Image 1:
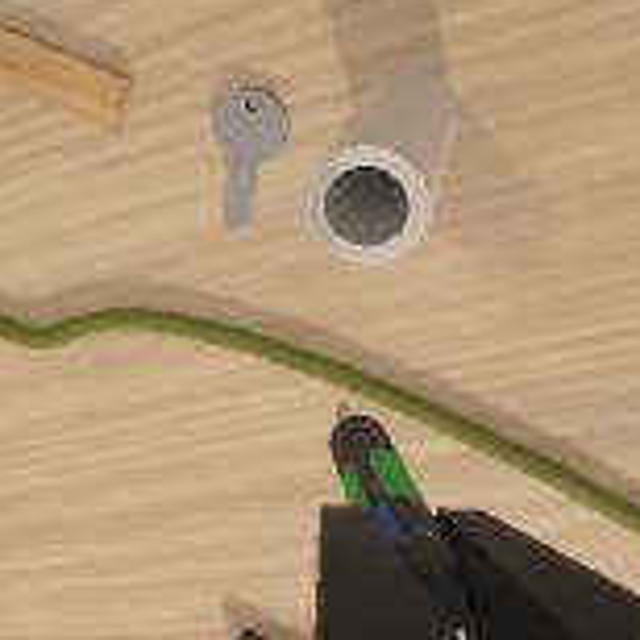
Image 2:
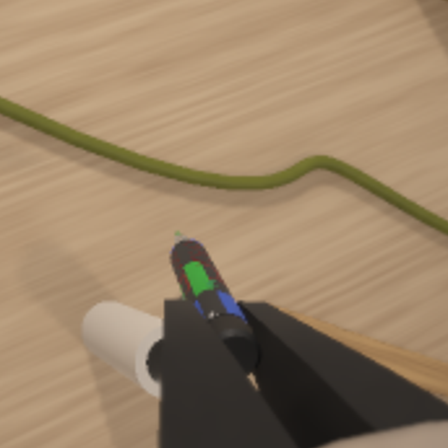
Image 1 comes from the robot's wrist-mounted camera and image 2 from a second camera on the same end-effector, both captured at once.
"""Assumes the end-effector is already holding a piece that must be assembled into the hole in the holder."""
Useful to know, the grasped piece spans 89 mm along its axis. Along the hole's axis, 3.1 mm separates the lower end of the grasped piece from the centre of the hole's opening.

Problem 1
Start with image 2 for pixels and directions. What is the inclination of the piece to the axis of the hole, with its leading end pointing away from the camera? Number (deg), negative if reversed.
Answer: 11.4
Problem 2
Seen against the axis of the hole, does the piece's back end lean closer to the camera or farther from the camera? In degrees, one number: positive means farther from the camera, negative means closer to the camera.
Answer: -11.4
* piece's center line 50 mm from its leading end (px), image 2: [202, 286]
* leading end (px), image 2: [177, 233]
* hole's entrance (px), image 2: [169, 361]
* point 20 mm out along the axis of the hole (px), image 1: [349, 245]
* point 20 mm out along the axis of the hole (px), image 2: [195, 375]
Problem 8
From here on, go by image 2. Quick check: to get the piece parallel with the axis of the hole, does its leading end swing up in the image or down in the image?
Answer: down
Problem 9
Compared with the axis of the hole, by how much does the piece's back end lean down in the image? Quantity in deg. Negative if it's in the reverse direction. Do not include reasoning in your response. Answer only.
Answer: 18.8
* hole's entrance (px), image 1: [366, 207]
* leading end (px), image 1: [341, 404]
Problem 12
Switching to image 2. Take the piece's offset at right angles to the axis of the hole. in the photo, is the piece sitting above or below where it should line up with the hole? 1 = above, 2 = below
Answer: 1
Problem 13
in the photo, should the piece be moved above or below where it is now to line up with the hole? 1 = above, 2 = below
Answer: 2
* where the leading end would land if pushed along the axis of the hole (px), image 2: [173, 232]
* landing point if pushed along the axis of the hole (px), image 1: [343, 397]
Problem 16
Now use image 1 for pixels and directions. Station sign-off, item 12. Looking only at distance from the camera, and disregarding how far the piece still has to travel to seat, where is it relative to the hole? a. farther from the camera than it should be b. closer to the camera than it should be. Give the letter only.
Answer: a
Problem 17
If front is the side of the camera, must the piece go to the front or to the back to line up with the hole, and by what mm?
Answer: To the front, 41.5 mm.
